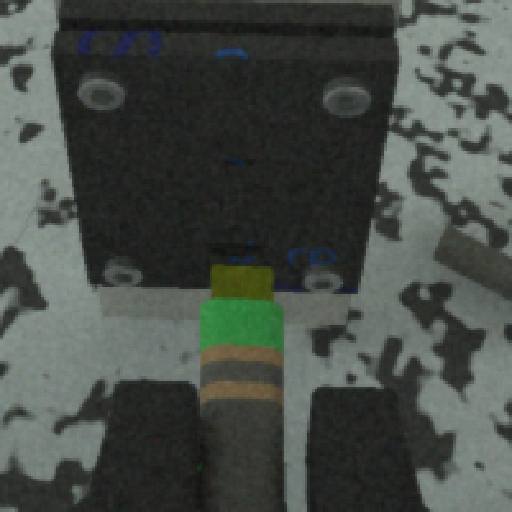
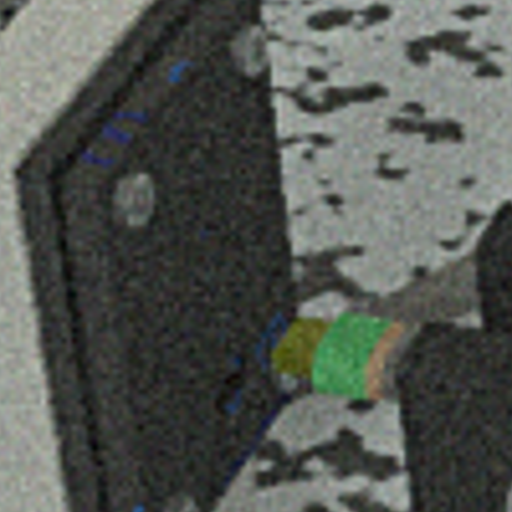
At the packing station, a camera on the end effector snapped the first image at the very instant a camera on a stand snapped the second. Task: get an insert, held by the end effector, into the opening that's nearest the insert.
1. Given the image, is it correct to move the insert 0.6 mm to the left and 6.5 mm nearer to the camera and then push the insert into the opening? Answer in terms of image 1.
Not yet. That move goes the wrong way. Roll the insert 2.9 deg anticlockwise, as seen from its tail end. Shift the insert 0.6 mm to the left and 6.5 mm further from the camera. Then guide it straight in.
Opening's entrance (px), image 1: [237, 249]
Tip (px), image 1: [241, 271]
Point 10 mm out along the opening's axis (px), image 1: [236, 320]
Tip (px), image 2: [285, 345]
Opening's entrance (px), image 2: [230, 387]
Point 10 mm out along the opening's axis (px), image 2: [318, 403]
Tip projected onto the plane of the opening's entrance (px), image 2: [226, 334]
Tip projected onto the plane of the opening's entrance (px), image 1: [241, 224]
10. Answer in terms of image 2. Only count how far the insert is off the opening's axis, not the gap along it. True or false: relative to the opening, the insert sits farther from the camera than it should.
False
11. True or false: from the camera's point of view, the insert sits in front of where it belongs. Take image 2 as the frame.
True
